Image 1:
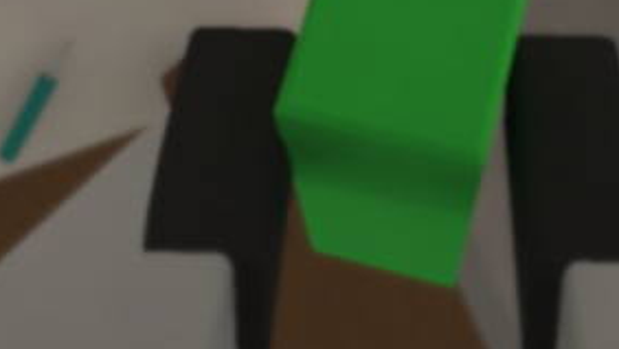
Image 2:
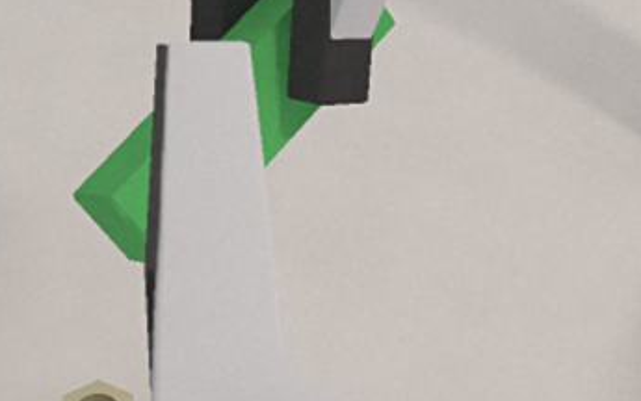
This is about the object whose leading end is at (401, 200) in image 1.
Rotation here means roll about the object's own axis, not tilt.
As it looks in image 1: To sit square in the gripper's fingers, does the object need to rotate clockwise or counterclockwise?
counterclockwise
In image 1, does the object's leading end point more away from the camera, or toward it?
away
